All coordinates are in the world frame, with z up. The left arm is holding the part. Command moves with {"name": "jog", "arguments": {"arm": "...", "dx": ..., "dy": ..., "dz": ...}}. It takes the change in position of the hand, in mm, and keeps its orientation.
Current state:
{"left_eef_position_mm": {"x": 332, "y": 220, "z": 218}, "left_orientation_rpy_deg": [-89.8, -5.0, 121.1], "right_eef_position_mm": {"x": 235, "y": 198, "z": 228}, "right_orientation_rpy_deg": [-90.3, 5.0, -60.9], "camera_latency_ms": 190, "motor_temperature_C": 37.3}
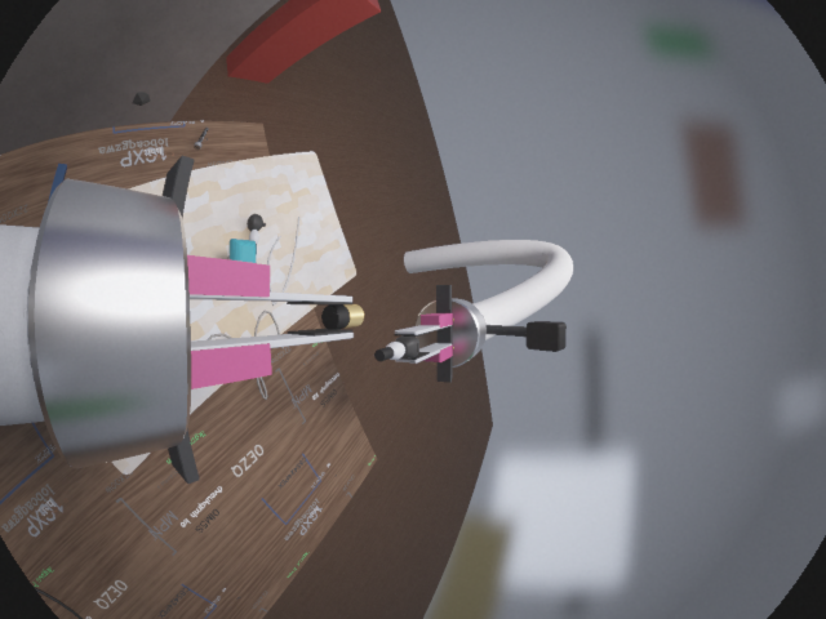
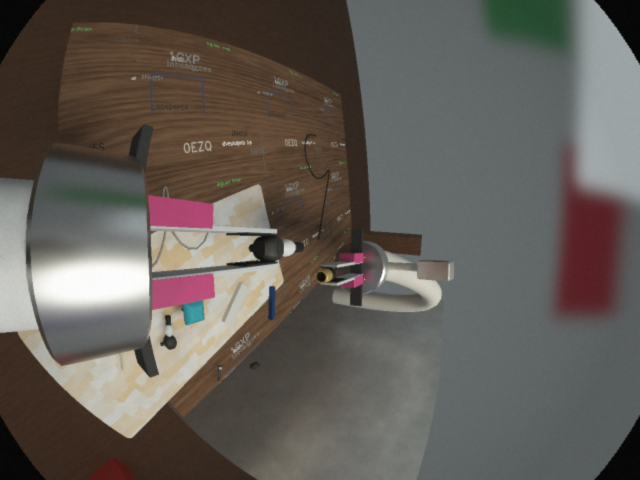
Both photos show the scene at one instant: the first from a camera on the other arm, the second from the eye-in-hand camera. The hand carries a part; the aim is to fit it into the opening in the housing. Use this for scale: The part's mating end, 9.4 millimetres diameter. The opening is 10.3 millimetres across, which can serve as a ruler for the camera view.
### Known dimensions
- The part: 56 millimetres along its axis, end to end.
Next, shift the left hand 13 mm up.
{"name": "jog", "arguments": {"arm": "left", "dx": 0, "dy": 0, "dz": 13}}
